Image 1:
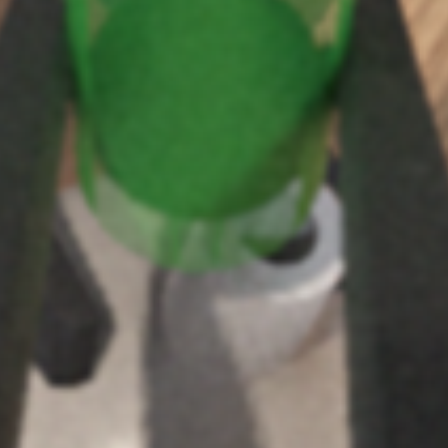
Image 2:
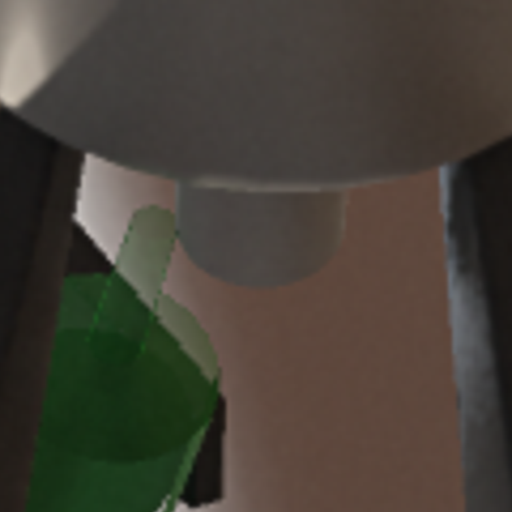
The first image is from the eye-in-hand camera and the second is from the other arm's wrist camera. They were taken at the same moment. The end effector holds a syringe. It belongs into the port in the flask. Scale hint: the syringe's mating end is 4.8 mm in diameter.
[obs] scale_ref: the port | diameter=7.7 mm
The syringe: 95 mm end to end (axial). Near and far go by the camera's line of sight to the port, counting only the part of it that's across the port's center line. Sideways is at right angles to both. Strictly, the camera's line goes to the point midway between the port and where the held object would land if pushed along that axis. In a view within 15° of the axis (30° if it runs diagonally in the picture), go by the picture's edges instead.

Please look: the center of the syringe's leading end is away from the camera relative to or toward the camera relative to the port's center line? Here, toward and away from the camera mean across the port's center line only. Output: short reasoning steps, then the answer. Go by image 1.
Image 1: tip at [195, 254], port at [277, 227]
Image 2: tip at [155, 223], port at [260, 224]
Let g be the gap along the axis, d the offset away from image 1's camera, and s the offset to the right in image 1
s ≈ -5.3 mm
In image 1 it looks -5.3 mm out along the axis: 0.55 g + 0.84 d + 0.02 s = -5.3
In image 2 it looks -8.4 mm across the axis (right is positive): 0.76 d + 0.64 s = -8.4
Solving: g = 0.6 mm, d = -6.6 mm
=> toward
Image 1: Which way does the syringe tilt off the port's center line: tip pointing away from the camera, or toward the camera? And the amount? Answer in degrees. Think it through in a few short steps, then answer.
Tip at [195, 254]
30 mm back along its center line: [205, 80]
If it were straight, that would be at [286, 59]
The difference has a component of 50.0 px toward the camera
At about 10.93 px/mm, that's 50.0 / 10.93 = 4.6 mm
Its back end leans asin(4.6 / 30) = 9° that way, so its tip points away from the camera
=> away, 9°
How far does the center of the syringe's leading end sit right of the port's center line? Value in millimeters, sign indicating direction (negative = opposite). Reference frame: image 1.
-5.3
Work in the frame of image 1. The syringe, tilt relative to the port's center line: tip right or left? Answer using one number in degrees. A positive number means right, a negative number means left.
+9
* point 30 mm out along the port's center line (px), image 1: [377, 34]
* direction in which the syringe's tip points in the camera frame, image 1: [-0.07, 0.59, 0.81]
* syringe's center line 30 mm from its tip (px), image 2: [82, 444]
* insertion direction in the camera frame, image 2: [0.06, -0.77, -0.64]
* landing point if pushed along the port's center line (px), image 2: [155, 219]
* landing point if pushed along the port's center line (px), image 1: [194, 257]
